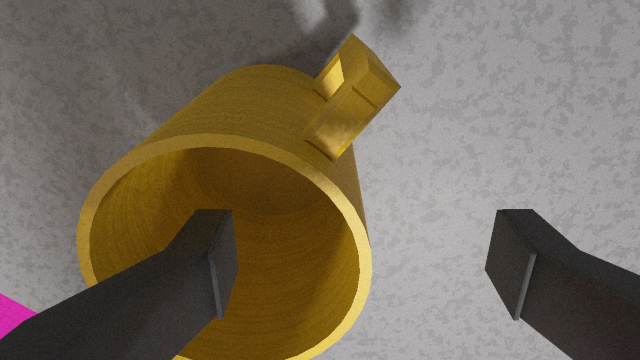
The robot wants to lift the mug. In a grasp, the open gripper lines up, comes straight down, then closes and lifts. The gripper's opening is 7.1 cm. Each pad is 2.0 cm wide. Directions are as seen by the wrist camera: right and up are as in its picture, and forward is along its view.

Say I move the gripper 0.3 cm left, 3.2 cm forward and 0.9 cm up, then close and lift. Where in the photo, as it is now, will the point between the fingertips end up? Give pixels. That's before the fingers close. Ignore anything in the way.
(345, 202)

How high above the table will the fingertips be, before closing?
6.7 cm

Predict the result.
It's held firmly, and lifts cleanly.
